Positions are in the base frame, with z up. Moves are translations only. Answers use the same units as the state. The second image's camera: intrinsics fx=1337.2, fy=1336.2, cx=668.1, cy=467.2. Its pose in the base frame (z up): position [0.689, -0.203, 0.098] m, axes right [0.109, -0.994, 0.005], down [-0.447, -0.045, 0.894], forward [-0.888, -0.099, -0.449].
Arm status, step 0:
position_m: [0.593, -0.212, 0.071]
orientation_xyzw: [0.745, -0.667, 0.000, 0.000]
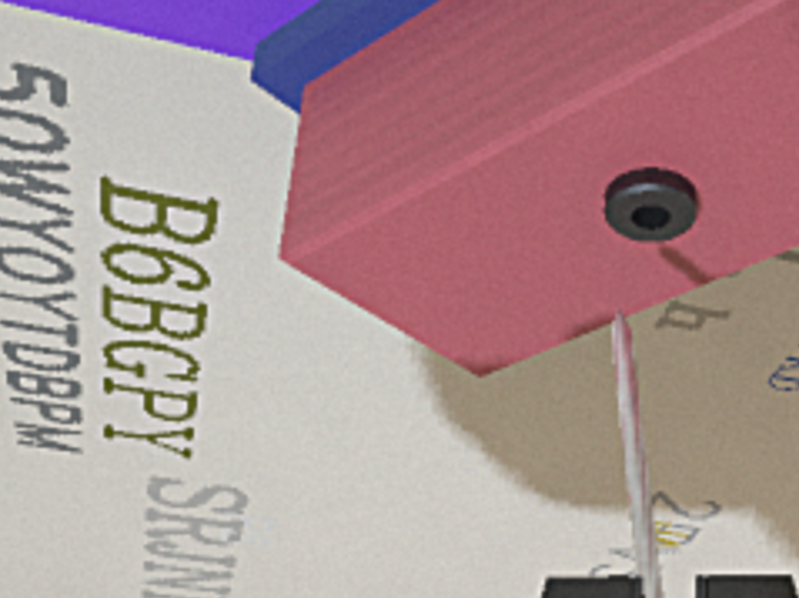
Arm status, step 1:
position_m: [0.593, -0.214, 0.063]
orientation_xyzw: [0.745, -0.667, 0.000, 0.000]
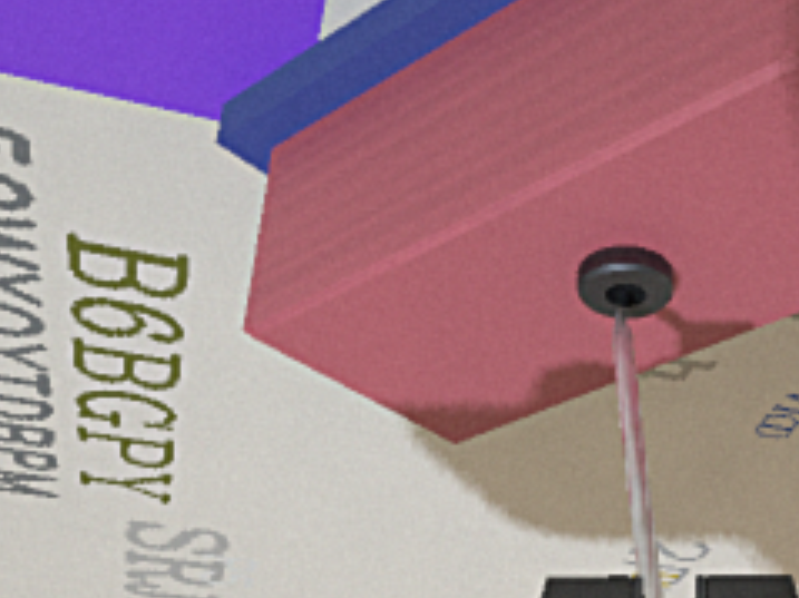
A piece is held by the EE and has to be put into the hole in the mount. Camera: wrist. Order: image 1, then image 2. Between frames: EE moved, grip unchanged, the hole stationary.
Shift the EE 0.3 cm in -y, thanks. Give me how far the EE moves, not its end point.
[0.000, -0.003, 0.000]
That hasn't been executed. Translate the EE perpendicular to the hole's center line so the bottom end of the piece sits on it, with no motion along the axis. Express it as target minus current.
[0.000, -0.001, 0.000]
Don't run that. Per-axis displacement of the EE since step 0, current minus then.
[0.000, -0.002, -0.008]
